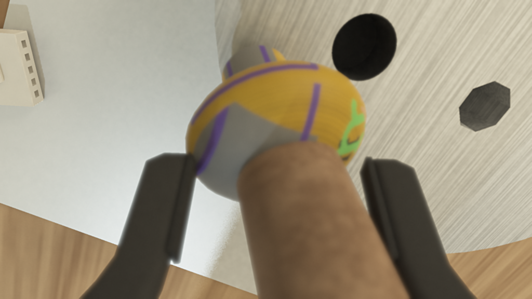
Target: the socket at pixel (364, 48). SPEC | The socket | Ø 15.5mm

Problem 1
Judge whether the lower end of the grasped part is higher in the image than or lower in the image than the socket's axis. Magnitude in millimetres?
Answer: 4.6 mm lower

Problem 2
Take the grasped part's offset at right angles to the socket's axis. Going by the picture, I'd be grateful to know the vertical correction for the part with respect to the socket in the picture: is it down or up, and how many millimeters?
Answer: Up, 4.6 mm

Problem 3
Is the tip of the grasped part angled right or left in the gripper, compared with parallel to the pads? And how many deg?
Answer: 13.4 deg left

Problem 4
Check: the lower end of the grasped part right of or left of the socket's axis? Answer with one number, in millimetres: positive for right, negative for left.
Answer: -26.0

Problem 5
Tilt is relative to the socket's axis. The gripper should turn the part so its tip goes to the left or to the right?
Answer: So the tip goes to the right.

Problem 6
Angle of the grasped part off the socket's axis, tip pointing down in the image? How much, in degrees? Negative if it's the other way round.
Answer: -20.8

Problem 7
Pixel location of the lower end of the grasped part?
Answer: (254, 74)

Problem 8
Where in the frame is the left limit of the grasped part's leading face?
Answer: (223, 77)

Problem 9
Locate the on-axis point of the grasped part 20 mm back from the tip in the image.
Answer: (275, 137)

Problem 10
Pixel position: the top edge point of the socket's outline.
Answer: (369, 13)

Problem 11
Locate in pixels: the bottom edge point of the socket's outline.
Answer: (359, 81)

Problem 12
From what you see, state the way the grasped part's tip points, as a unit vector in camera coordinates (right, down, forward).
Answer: [-0.21, -0.75, 0.63]

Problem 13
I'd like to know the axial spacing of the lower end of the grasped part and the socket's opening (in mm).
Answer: 3.7

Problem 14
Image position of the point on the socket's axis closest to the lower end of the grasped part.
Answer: (369, 51)

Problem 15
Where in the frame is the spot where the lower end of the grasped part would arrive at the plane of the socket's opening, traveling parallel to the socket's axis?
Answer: (254, 70)

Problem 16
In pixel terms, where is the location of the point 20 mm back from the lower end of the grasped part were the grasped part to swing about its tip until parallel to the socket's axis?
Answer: (259, 104)

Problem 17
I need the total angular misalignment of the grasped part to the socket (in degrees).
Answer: 22.8
